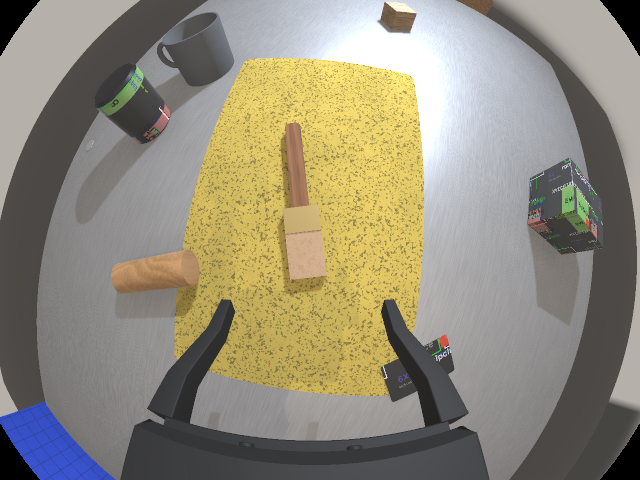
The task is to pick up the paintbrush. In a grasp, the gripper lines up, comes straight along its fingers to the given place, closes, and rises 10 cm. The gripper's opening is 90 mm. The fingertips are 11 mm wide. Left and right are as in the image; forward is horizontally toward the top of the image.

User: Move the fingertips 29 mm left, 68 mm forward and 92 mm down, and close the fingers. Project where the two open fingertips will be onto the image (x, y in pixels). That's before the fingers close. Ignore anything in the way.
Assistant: (239, 226) and (326, 225)

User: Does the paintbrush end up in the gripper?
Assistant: Yes.

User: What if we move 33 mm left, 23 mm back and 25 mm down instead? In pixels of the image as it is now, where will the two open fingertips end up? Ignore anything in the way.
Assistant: (206, 328) and (325, 334)

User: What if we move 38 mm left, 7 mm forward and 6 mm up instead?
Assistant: (177, 291) and (319, 298)

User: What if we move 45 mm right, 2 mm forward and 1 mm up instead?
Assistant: (306, 305) and (446, 297)

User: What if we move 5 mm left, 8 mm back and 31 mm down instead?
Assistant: (241, 310) and (363, 311)

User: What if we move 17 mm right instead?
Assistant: (259, 307) and (408, 304)

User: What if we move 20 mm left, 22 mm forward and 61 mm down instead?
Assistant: (236, 271) and (339, 271)

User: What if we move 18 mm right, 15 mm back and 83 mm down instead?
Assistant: (282, 310) and (376, 308)

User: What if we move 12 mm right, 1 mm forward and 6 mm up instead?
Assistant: (249, 306) and (405, 304)
